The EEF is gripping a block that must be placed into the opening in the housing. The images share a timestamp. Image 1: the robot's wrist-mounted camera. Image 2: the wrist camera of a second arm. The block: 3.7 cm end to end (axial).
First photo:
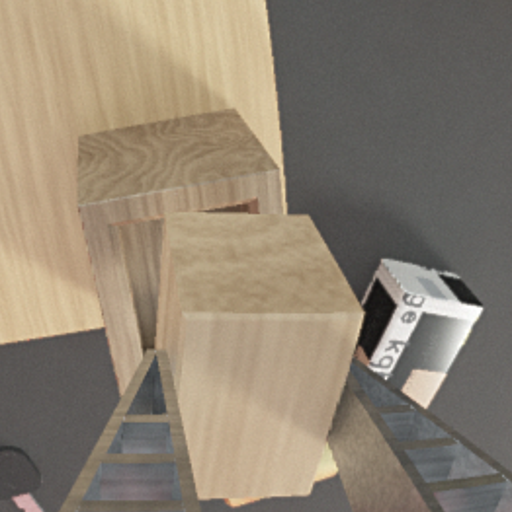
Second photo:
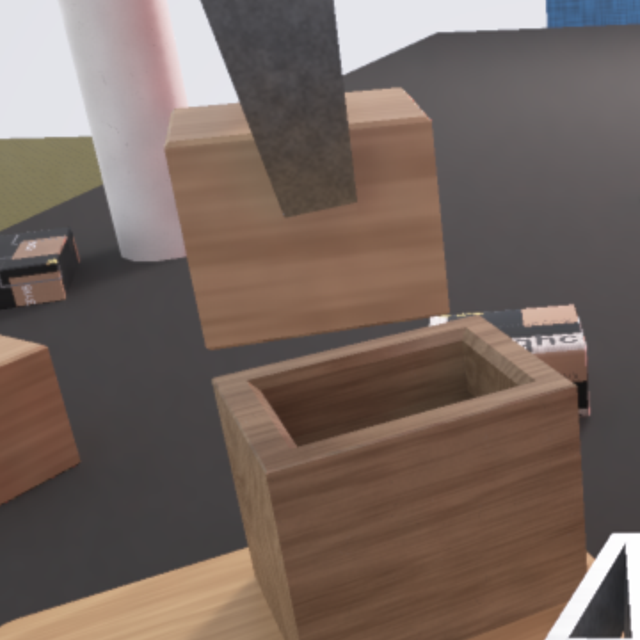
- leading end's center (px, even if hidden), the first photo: (226, 302)
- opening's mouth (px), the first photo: (195, 299)
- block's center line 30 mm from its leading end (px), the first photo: (249, 394)
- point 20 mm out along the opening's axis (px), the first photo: (208, 348)
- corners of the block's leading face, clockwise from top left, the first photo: (168, 213), (302, 217), (273, 376), (155, 376)
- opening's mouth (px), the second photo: (388, 380)
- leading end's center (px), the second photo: (324, 304)
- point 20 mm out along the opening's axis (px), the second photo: (375, 285)
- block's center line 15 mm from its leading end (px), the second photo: (313, 230)
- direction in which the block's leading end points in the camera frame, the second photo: [0.04, 0.90, 0.44]
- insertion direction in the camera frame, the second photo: [0.05, 0.91, 0.41]
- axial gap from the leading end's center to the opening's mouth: 16.6 mm
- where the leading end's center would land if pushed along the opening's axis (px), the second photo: (337, 382)
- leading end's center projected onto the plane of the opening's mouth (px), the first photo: (213, 264)
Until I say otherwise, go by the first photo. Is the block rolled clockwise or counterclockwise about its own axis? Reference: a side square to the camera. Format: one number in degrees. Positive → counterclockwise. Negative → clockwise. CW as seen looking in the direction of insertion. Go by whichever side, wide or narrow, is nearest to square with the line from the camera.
-19.1
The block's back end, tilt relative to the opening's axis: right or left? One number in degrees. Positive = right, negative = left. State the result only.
-2.1
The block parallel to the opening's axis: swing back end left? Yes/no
no
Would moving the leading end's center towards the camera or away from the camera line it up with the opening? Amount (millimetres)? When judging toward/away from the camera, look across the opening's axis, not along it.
away, 8.0 mm
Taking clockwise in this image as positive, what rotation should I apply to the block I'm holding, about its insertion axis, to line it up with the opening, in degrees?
-11.6°
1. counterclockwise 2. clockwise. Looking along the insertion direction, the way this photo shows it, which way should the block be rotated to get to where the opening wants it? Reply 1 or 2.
1
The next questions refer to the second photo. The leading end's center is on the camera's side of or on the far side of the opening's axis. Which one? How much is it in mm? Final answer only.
far side, 2.8 mm
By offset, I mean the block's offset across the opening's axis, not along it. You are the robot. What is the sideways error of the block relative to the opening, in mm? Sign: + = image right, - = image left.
-9.9 mm
